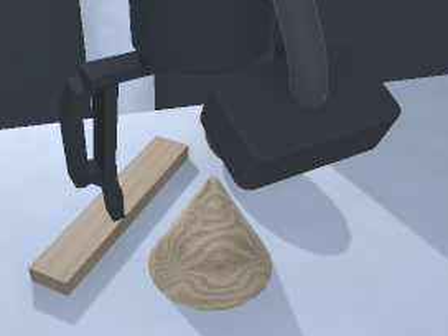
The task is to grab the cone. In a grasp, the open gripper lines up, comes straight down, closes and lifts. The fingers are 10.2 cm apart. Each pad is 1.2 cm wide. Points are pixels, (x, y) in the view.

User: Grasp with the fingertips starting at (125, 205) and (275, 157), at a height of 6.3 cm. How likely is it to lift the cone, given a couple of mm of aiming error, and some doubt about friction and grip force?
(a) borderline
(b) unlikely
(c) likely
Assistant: a
